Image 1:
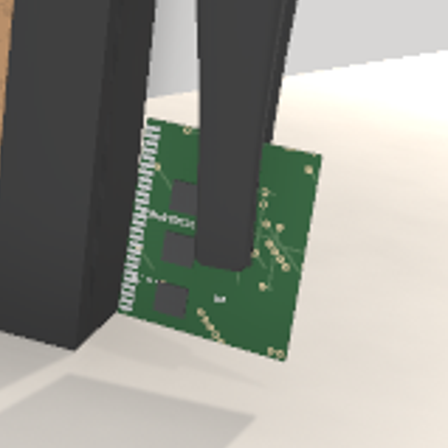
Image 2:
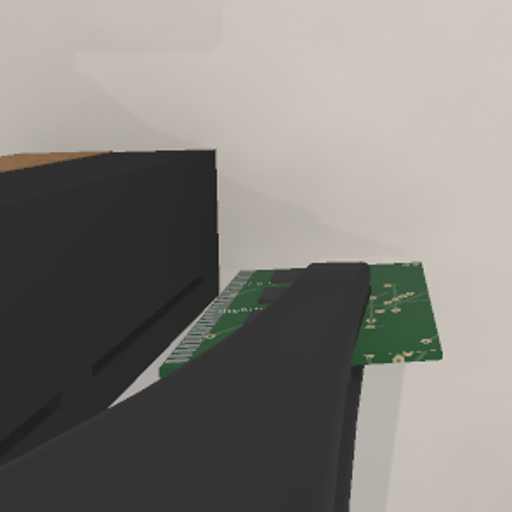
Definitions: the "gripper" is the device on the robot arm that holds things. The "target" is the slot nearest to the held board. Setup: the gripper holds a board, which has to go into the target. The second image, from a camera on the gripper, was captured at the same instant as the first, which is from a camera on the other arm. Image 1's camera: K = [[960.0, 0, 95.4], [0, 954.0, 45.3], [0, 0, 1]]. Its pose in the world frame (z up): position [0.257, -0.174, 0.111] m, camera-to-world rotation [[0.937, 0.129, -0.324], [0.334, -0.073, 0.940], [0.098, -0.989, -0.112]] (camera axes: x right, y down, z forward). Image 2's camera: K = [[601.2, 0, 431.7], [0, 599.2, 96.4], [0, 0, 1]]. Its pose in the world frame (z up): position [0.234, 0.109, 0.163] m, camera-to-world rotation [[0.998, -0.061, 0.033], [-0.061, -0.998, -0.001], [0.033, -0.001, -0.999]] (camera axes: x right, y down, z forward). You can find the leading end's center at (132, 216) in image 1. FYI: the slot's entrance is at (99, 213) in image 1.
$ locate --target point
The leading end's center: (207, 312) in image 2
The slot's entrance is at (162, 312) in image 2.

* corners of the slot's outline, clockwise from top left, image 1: (107, 114), (110, 113), (90, 309), (87, 312)
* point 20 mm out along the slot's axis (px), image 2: (260, 308)
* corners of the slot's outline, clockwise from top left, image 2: (91, 365), (207, 268), (208, 278), (91, 381)
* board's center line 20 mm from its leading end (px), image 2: (305, 307)
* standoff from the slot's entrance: 9.6 mm
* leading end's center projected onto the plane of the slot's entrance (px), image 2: (160, 314)
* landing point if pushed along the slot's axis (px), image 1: (99, 209)
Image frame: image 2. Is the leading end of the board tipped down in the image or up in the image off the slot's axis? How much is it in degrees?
1° down
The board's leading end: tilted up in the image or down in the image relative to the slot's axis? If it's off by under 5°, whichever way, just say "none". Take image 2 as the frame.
none
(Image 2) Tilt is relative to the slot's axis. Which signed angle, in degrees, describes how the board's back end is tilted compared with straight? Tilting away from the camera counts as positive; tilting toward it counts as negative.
+3°
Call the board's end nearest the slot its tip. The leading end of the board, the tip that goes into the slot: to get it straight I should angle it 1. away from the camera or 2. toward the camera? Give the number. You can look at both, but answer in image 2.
1
